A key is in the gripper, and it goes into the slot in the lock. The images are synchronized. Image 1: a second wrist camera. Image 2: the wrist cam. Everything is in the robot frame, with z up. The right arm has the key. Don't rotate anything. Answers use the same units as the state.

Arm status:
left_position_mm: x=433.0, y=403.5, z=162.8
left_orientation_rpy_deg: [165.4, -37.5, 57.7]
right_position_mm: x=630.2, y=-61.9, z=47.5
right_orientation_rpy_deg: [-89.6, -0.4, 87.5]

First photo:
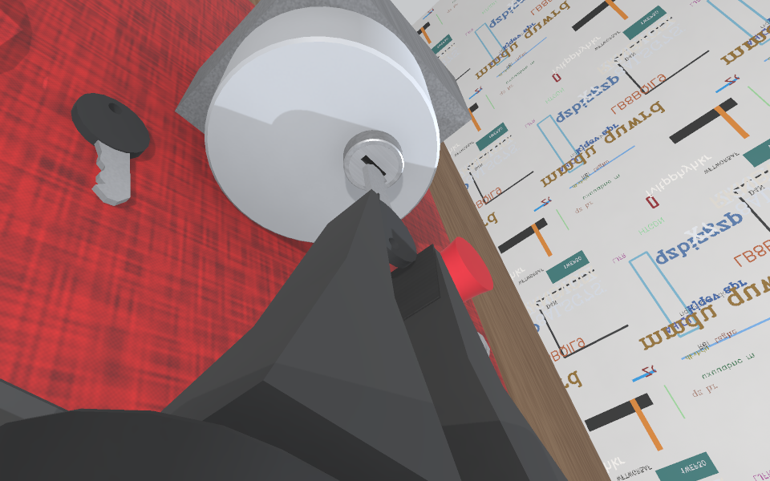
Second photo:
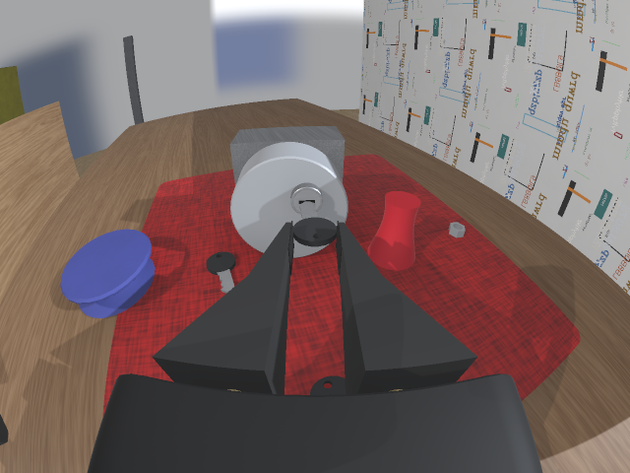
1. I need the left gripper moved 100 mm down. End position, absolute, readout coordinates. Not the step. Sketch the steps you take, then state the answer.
Now at x=433.0, y=403.5, z=162.8
Move by x=0.0, y=0.0, z=-100.0
x: 433.0 + 0.0 = 433.0
y: 403.5 + 0.0 = 403.5
z: 162.8 - 100.0 = 62.8
So: x=433.0, y=403.5, z=62.8
